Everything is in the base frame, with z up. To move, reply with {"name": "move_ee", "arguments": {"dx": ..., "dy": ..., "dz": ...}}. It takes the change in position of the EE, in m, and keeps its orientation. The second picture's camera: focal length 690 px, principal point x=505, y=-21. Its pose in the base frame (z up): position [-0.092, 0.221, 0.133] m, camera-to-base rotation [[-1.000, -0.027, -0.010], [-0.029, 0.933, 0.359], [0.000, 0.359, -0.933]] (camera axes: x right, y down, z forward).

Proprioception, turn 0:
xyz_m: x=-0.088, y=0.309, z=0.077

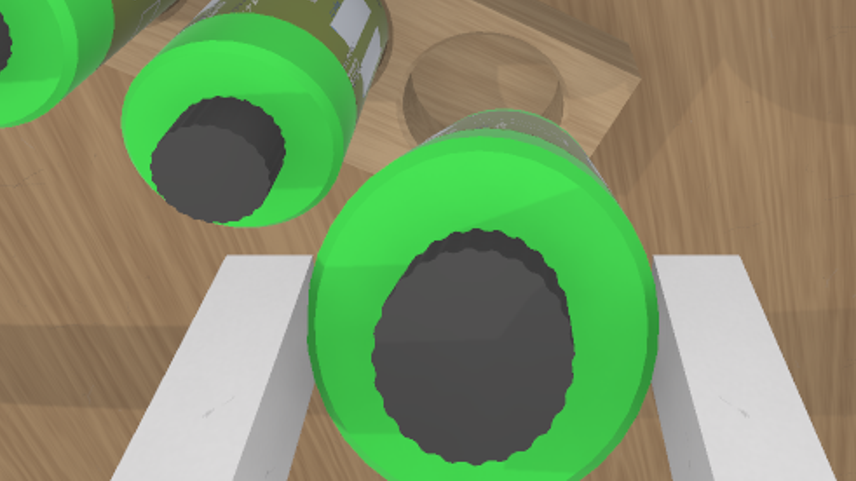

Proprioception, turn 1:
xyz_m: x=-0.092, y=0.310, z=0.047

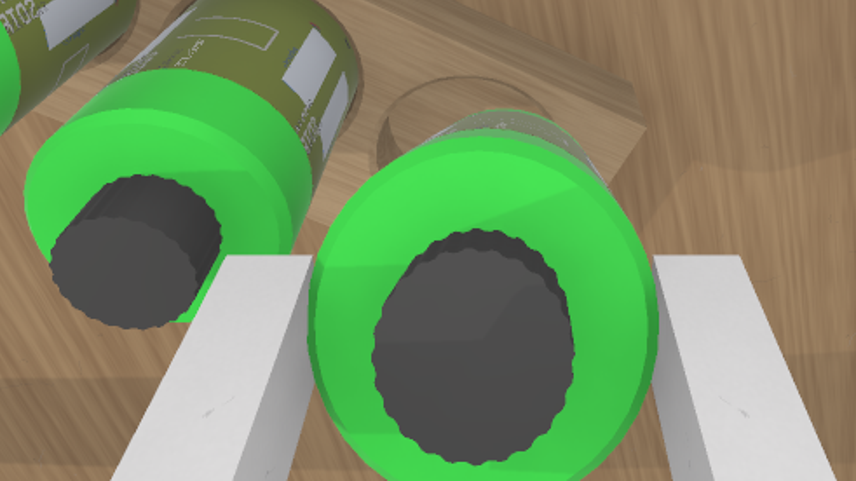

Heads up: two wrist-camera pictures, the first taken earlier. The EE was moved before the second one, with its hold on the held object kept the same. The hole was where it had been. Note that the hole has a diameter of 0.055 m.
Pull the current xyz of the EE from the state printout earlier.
x=-0.092, y=0.310, z=0.047
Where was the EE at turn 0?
x=-0.088, y=0.309, z=0.077
